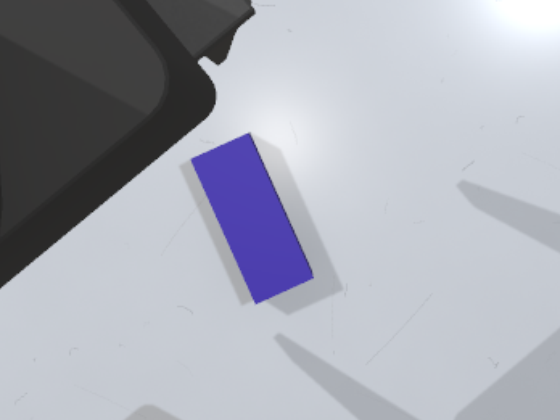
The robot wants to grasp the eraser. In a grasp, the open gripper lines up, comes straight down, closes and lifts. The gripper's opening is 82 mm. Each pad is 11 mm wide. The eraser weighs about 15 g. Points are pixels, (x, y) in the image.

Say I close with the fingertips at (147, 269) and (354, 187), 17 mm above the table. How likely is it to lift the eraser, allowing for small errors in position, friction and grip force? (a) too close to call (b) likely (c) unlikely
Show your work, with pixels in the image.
Way in: clear.
Between the pads: nothing. They close 4 mm short of it.
Answer: c
